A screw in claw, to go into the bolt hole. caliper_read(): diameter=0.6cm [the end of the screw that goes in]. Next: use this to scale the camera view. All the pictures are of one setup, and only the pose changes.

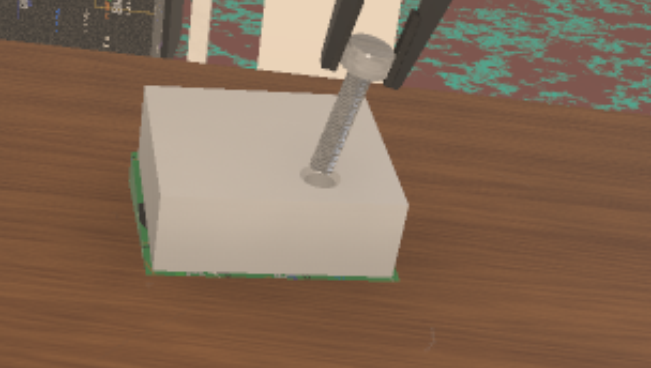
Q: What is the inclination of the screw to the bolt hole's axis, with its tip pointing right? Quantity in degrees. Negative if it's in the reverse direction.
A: -11

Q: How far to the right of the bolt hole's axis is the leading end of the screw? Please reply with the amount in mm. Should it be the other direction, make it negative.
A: -0.3

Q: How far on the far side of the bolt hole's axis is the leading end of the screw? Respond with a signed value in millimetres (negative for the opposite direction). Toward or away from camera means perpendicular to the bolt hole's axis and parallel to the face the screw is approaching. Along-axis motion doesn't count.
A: 1.9
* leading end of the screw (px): (320, 167)
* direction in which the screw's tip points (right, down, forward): [-0.30, 0.76, 0.57]

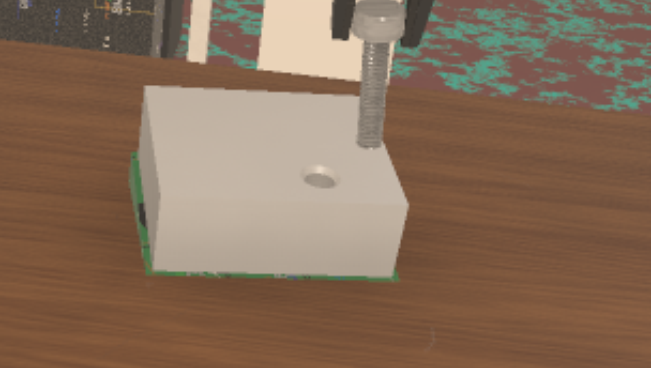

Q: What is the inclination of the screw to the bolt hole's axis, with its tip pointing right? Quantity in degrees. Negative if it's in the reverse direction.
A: 6

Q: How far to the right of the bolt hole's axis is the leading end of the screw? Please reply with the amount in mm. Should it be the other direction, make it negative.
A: 9.6

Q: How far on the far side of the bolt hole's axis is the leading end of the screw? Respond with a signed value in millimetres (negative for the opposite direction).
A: -3.7
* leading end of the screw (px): (369, 143)
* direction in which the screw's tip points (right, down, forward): [-0.01, 0.81, 0.59]

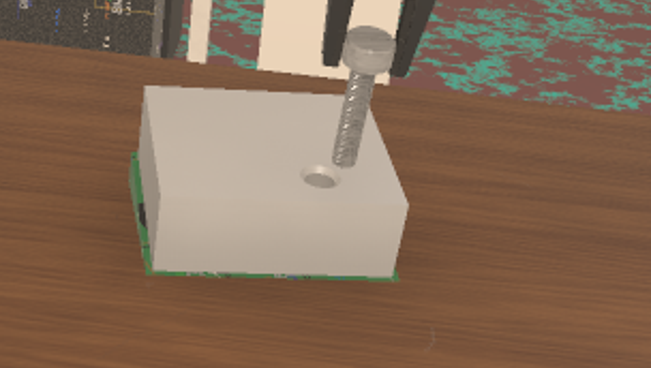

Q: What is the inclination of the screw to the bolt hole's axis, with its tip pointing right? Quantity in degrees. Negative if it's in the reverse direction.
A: -1

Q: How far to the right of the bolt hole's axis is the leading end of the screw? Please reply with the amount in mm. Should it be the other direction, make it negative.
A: 4.6

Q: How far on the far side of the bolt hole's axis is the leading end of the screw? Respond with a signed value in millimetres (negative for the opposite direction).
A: 0.8
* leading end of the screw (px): (343, 161)
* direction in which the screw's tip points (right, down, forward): [-0.13, 0.74, 0.66]

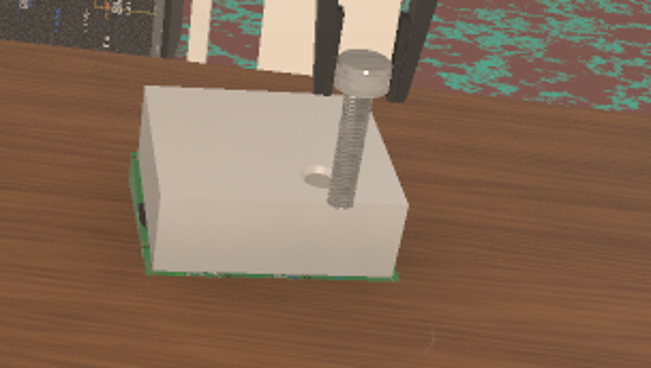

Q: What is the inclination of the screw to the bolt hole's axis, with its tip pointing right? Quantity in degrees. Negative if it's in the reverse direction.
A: 1

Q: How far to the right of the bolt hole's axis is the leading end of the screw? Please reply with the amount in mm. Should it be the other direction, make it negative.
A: 5.4

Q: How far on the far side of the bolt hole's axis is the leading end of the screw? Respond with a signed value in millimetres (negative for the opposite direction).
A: -28.8
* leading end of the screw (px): (340, 203)
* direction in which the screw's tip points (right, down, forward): [-0.10, 0.82, 0.56]

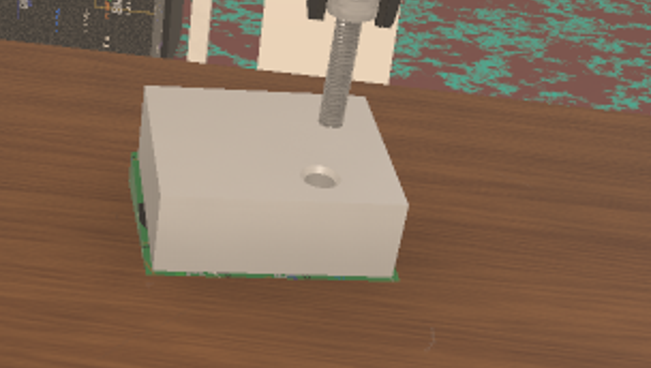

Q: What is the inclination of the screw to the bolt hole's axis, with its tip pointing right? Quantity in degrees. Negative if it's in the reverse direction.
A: 0

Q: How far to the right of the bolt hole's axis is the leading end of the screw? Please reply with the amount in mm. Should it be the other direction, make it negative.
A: 0.0

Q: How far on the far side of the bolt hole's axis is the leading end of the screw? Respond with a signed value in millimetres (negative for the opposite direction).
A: 0.0
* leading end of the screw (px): (330, 122)
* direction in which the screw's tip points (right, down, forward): [-0.12, 0.81, 0.58]
